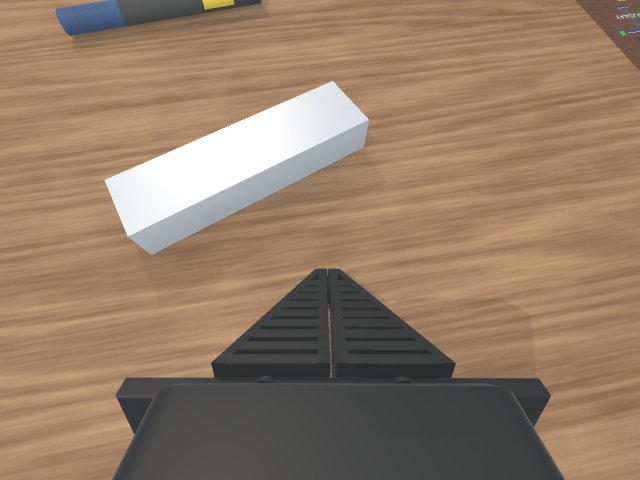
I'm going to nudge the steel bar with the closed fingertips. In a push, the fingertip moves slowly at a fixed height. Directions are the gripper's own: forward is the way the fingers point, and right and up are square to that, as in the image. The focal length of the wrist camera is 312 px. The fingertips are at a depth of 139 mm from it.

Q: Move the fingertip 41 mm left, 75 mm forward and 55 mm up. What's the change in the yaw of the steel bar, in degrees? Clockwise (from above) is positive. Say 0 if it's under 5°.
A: -35

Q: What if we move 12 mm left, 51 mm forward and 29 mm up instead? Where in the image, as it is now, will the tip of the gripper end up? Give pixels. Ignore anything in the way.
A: (303, 179)

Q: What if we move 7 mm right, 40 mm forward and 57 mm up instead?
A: (341, 128)
